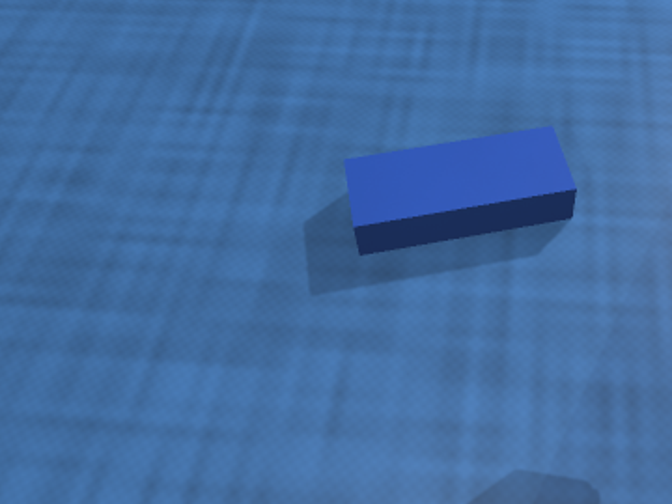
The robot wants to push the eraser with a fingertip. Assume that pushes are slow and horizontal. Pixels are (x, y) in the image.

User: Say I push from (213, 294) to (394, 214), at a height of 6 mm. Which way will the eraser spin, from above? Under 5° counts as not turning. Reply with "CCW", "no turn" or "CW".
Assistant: no turn
